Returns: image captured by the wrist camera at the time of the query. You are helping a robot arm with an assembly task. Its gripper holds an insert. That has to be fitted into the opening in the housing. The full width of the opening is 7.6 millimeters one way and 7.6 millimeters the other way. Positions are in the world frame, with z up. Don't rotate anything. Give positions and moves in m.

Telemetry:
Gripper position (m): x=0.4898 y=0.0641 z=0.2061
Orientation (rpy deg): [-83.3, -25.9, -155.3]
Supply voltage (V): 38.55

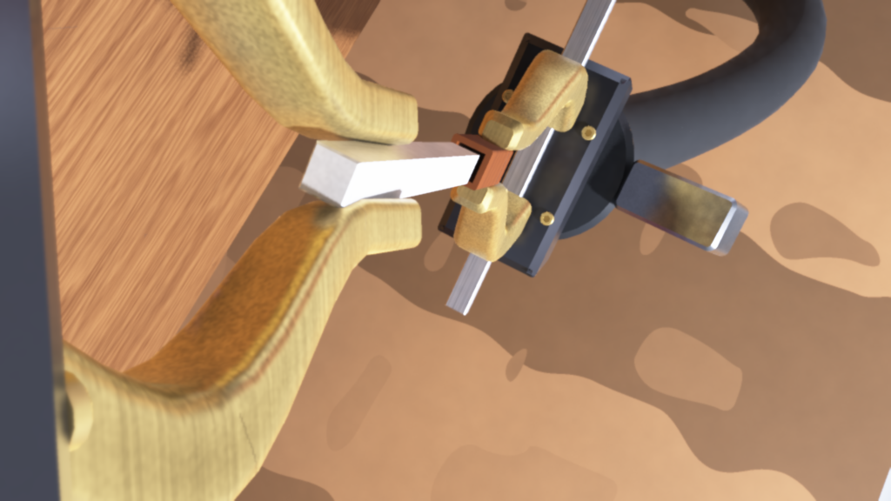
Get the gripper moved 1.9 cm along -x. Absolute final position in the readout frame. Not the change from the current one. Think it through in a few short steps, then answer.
Now at x=0.4898 y=0.0641 z=0.2061
Move by x=-0.0190 y=0.0000 z=0.0000
x: 0.4898 - 0.0190 = 0.4708
y: 0.0641 + 0.0000 = 0.0641
z: 0.2061 + 0.0000 = 0.2061
Answer: x=0.4708 y=0.0641 z=0.2061

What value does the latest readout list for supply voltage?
38.55 V
